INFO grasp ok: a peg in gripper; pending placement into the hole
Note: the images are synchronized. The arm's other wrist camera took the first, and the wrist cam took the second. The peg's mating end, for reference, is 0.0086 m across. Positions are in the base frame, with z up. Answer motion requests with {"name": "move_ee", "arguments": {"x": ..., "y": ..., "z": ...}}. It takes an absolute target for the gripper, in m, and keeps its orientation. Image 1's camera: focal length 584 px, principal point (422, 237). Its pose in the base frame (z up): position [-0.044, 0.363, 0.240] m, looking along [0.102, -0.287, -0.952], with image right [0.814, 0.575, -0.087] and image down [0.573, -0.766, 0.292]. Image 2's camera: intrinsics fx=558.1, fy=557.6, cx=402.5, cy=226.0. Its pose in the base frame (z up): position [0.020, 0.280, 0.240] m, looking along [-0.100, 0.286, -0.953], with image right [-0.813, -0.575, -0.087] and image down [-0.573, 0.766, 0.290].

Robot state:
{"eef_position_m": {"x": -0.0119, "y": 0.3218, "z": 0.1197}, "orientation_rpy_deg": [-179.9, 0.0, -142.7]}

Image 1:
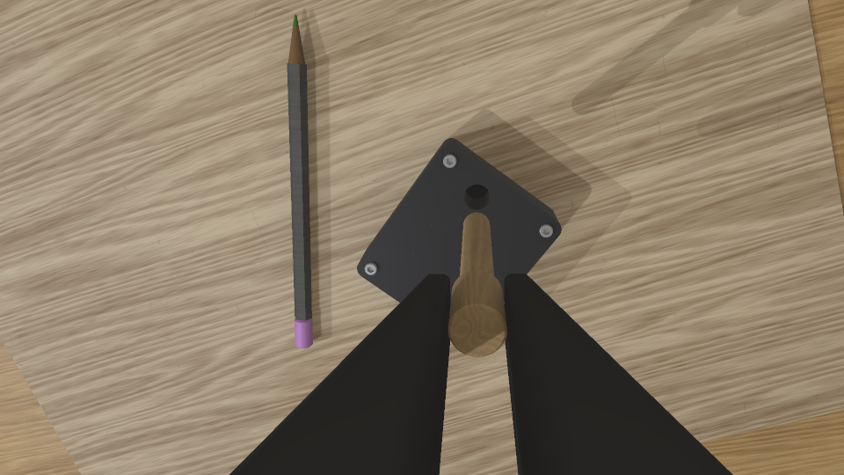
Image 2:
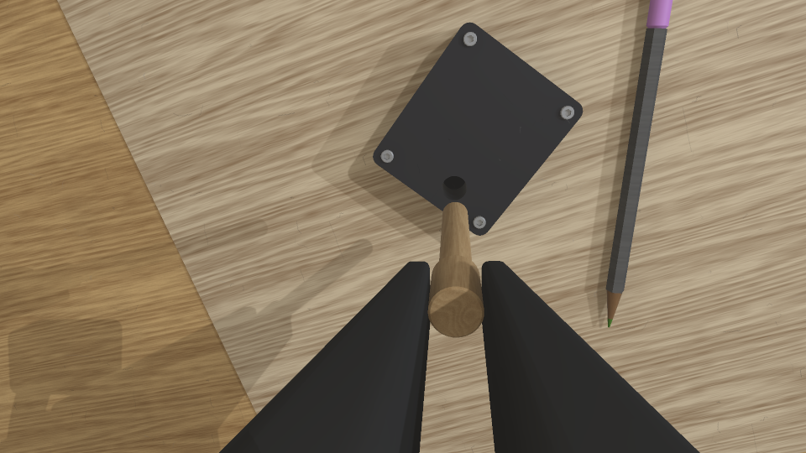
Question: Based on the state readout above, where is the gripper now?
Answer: {"x": -0.0119, "y": 0.3218, "z": 0.1197}
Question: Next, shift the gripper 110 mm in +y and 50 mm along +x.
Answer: {"name": "move_ee", "arguments": {"x": 0.0381, "y": 0.4318, "z": 0.1197}}
